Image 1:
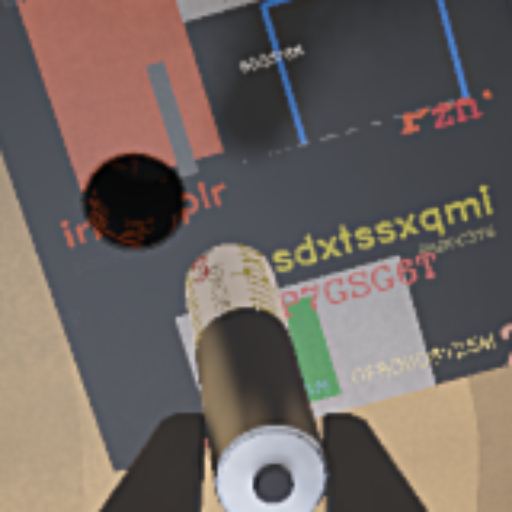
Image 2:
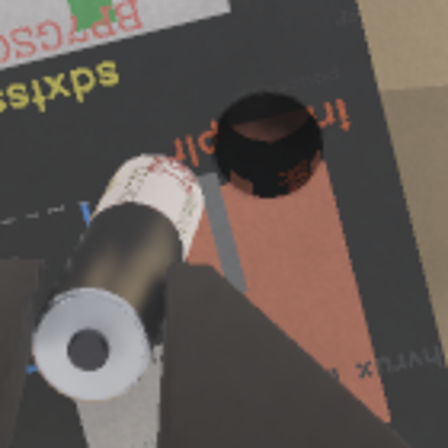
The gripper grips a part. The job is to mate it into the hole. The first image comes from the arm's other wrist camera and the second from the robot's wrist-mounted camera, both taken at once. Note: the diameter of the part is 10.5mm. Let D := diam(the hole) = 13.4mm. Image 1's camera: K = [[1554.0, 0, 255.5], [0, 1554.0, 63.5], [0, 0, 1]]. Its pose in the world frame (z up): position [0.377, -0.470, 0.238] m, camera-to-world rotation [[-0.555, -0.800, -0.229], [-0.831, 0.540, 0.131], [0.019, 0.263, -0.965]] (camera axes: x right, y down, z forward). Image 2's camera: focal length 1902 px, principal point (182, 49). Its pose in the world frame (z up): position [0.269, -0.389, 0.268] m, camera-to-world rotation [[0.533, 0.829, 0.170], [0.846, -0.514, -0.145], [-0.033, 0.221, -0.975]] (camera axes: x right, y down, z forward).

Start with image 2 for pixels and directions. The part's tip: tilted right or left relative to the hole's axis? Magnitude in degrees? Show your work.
Tip at (155, 199)
30 mm back along its center line: (114, 292)
If it were straight, that would be at (140, 295)
The difference has a component of 26.9 px left
At about 10.65 px/mm, that's 26.9 / 10.65 = 2.5 mm
Its rear end leans asin(2.5 / 30) = 5° that way, so its tip points right
Answer: 5 degrees right
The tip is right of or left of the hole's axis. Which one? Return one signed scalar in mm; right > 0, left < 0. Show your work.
Tip at (155, 199), hole at (268, 147)
Gap along the axis ≈ 25.8 mm
Pushed straight in, it lands at (165, 137)
Its miss has a component of 103.2 px left
Scale that way ≈ 8.17 px/mm
Offset = 103.2 / 8.17 = 12.6 mm
Answer: -12.6
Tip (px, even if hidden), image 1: (229, 284)
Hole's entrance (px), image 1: (134, 201)
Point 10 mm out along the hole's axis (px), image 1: (129, 229)
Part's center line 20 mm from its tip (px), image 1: (246, 360)
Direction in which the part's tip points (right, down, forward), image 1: [-0.10, -0.26, 0.96]
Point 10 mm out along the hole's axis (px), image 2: (269, 170)
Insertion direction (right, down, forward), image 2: [0.03, -0.22, 0.97]
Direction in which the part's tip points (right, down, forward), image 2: [0.12, -0.21, 0.97]
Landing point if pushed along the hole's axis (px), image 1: (229, 207)
